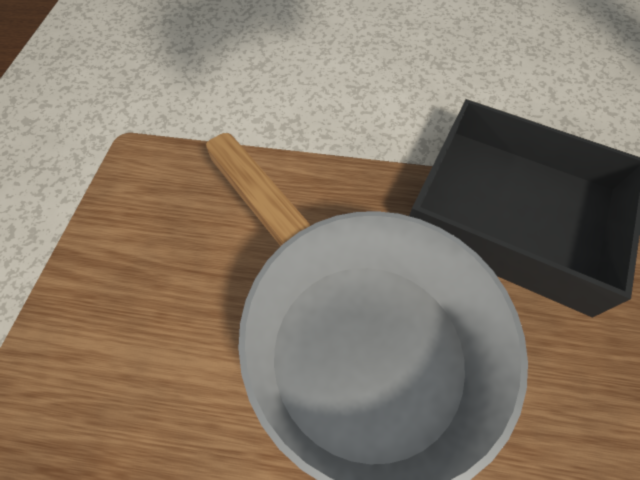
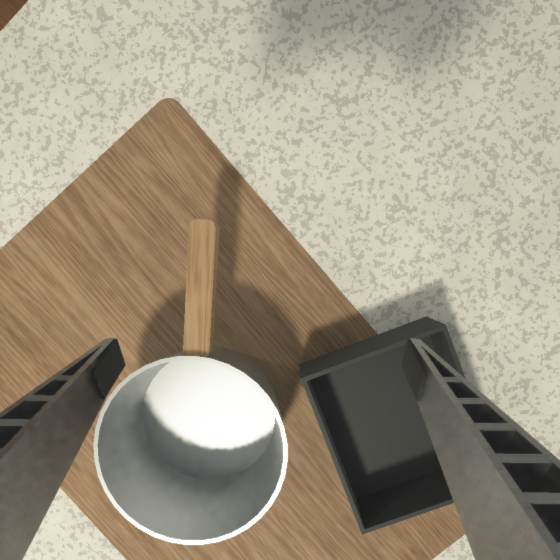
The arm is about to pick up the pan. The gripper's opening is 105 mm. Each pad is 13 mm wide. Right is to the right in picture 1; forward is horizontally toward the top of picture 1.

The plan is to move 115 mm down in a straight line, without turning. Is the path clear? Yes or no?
Yes
